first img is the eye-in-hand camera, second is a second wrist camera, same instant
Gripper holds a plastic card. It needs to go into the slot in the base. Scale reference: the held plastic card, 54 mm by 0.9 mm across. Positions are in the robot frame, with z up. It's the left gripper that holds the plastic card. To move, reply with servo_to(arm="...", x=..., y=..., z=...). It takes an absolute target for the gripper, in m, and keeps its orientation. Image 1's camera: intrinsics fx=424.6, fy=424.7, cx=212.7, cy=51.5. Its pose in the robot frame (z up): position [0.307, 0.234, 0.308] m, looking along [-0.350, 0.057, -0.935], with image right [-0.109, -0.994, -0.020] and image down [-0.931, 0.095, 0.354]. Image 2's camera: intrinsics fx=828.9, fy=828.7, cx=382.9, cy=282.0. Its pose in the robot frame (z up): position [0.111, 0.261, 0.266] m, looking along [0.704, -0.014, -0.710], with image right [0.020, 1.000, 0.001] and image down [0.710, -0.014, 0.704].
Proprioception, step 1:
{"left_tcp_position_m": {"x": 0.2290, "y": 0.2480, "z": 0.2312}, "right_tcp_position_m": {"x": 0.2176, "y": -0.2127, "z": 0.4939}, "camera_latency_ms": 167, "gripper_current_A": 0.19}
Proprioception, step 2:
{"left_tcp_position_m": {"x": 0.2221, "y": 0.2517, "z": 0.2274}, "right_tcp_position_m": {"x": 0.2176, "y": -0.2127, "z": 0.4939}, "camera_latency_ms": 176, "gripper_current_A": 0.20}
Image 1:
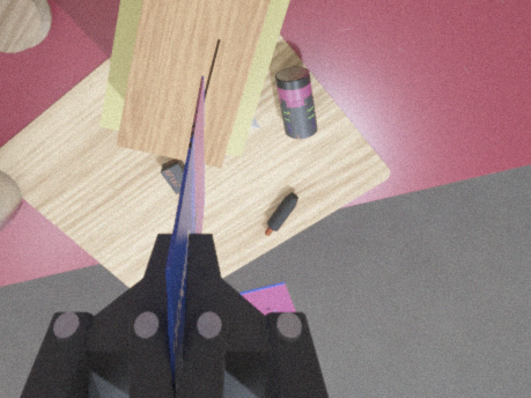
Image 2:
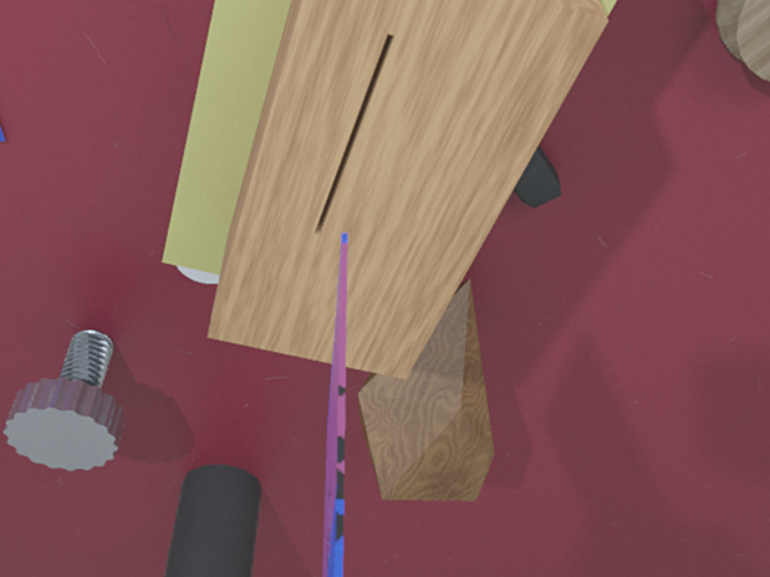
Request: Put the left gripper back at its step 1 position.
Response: servo_to(arm="left", x=0.2290, y=0.2480, z=0.2312)
